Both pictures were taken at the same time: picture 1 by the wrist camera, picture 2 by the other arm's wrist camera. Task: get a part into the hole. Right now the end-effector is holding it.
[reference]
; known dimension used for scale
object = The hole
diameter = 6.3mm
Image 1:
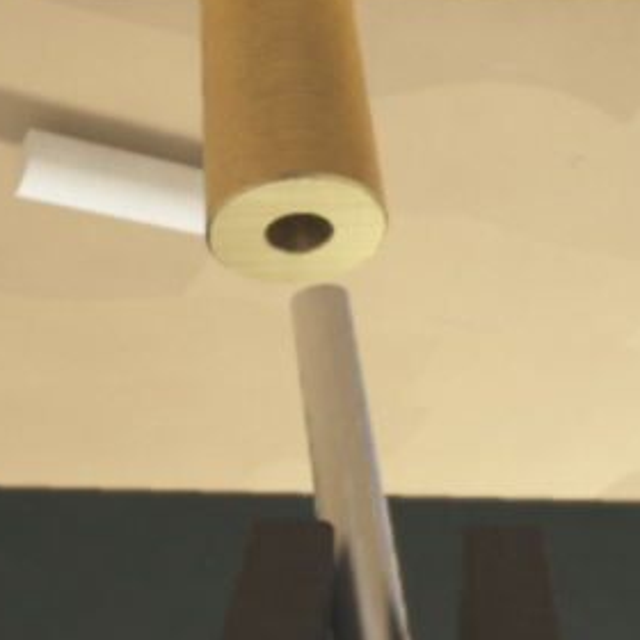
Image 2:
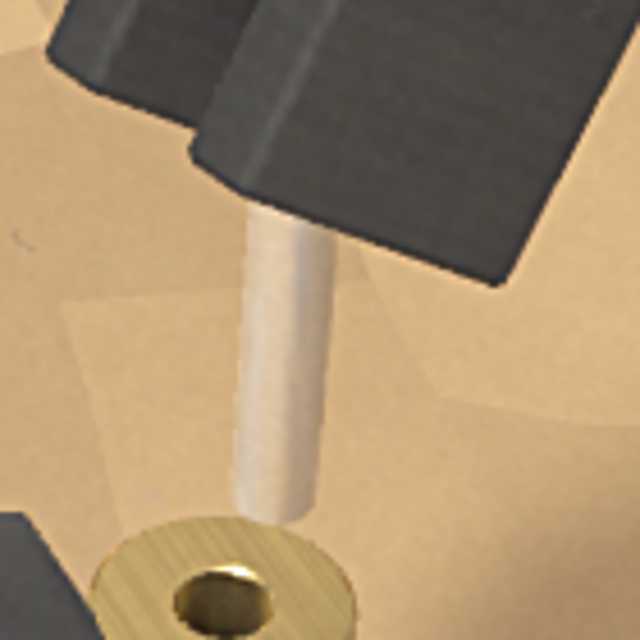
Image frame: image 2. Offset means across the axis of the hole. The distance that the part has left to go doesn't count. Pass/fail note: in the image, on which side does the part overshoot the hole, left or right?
Right
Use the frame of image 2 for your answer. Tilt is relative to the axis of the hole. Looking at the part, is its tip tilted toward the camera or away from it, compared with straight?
away
